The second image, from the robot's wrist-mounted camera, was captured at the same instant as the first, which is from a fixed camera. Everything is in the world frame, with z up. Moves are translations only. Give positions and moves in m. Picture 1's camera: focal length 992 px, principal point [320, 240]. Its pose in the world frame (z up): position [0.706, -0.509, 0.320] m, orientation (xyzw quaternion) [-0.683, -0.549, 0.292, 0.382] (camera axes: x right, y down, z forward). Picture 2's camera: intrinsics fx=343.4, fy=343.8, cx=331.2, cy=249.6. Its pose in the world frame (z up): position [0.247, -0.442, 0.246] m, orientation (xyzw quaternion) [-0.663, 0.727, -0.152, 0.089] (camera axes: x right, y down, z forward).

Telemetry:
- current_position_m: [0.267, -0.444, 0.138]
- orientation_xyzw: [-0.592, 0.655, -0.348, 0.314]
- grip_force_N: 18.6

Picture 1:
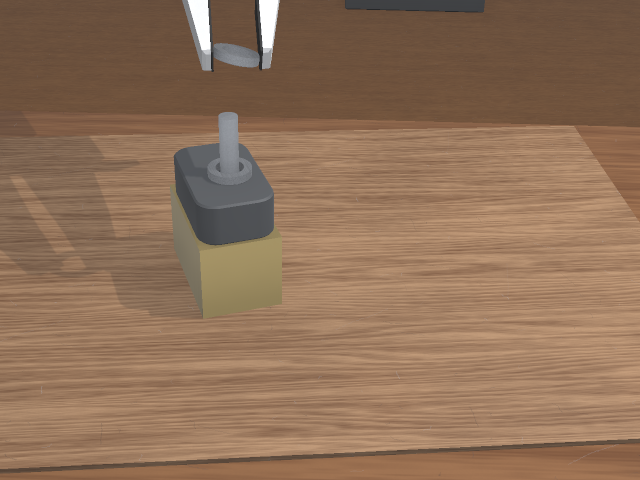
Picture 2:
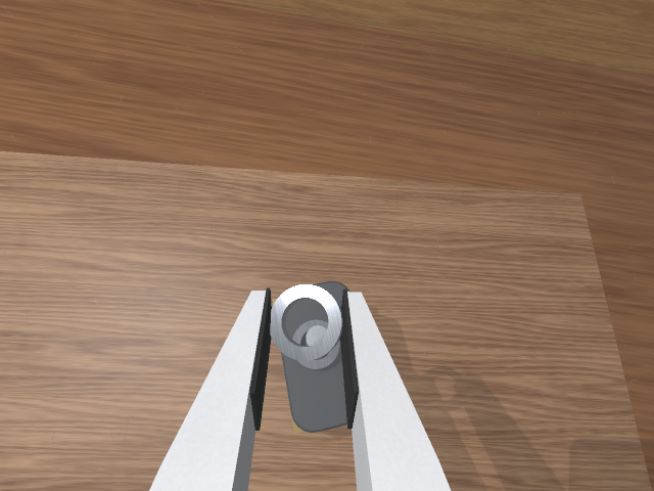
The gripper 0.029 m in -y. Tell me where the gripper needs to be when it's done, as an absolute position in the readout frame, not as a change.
[0.267, -0.473, 0.138]
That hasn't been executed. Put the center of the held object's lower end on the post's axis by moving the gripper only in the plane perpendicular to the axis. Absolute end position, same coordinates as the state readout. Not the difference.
[0.265, -0.448, 0.138]
